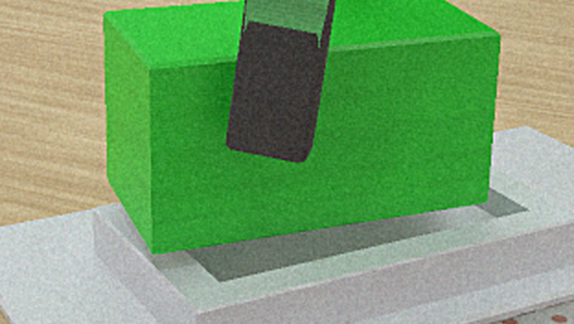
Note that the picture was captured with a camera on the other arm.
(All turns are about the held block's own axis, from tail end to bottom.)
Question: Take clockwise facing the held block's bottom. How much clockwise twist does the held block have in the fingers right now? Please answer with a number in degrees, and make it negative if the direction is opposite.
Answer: 31
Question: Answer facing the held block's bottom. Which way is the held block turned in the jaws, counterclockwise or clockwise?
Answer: Clockwise
